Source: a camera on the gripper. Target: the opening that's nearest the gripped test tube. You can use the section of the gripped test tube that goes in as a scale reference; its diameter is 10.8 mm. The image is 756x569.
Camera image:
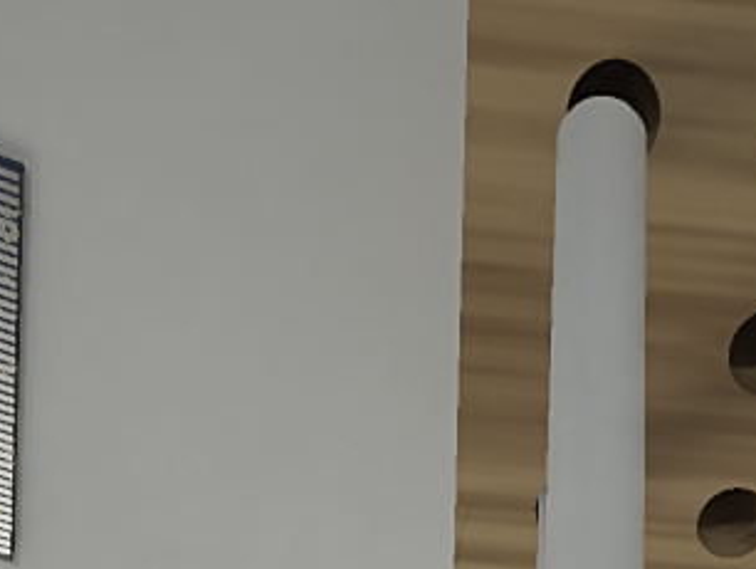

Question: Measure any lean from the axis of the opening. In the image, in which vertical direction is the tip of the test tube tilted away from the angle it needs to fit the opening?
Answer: Up

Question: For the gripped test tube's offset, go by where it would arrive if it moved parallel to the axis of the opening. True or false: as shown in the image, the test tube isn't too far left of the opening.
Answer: False

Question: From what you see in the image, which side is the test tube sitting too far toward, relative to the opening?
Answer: The left

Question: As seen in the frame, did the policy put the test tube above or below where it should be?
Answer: Below

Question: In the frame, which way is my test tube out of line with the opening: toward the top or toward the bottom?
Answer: bottom

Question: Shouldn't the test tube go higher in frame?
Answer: Yes

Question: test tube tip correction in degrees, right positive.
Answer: -2

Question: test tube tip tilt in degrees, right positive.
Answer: 2

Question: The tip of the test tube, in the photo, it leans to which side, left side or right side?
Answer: right
